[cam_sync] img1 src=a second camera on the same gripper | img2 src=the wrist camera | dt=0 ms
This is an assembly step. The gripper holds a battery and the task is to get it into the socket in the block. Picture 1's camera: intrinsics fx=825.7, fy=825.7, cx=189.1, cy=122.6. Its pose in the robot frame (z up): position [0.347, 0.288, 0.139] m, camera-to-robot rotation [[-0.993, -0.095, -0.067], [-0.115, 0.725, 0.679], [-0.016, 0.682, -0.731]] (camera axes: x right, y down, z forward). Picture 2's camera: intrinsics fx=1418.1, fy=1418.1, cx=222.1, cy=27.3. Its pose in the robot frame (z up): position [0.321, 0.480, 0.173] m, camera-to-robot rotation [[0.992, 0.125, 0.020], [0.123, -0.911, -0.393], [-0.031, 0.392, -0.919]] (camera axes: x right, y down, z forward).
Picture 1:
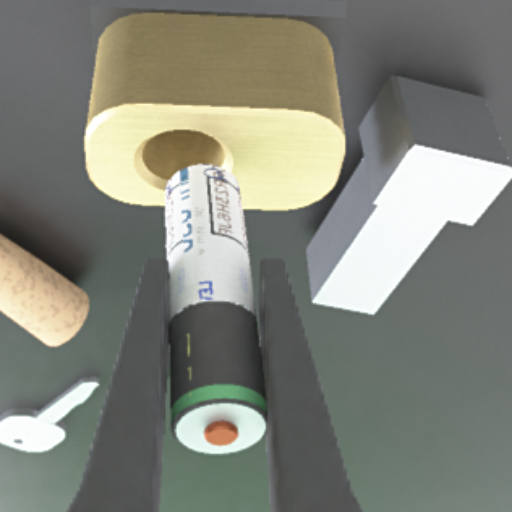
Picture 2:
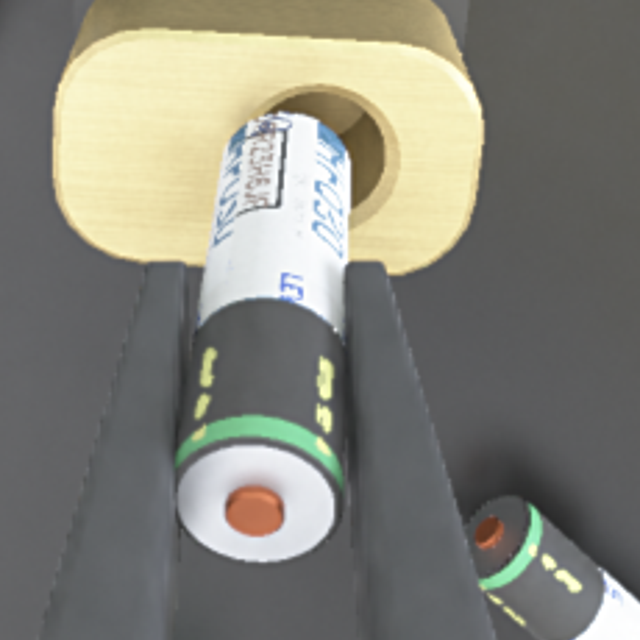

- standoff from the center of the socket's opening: 5.4 mm
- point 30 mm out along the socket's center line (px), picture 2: x=328, y=290
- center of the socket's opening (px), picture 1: x=183, y=163
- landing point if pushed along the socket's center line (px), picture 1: x=202, y=169
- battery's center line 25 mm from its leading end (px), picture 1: x=210, y=293
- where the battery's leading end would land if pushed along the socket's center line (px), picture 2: x=284, y=146
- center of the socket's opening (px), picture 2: x=317, y=161

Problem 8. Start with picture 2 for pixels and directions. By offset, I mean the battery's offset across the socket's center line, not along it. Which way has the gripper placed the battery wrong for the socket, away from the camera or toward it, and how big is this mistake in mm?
Toward the camera, 2.1 mm.
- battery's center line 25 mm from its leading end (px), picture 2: x=272, y=308

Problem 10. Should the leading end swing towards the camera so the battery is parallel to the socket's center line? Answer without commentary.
no
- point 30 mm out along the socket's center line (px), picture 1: x=178, y=299
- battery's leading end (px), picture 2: x=285, y=165
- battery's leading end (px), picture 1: x=202, y=191

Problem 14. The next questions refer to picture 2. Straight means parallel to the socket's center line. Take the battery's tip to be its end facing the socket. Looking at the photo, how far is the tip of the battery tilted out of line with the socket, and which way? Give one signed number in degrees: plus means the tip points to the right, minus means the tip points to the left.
4°

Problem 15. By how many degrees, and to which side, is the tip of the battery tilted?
4° to the right

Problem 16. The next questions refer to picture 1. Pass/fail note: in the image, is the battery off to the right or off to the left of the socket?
Off to the right

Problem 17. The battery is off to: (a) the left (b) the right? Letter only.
b
